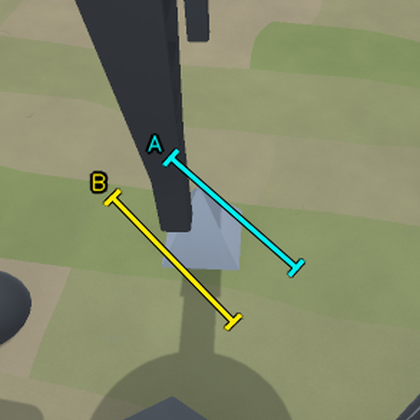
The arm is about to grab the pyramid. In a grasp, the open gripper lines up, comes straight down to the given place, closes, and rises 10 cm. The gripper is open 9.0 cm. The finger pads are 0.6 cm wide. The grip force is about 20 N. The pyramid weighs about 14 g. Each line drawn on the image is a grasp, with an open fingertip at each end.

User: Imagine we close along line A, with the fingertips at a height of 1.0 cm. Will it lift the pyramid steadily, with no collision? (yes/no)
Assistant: no
